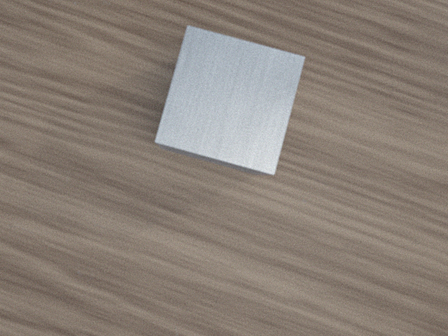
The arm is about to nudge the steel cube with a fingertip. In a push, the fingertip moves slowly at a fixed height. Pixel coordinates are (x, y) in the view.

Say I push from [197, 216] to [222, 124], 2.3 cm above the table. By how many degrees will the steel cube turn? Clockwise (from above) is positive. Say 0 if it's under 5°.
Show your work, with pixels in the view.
In the view, it goes mostly up.
The center of mass is at [225, 107].
The push's line passes through the center of mass.
Pushing up, through the center of mass, slides it with almost no turn.
Answer: 0
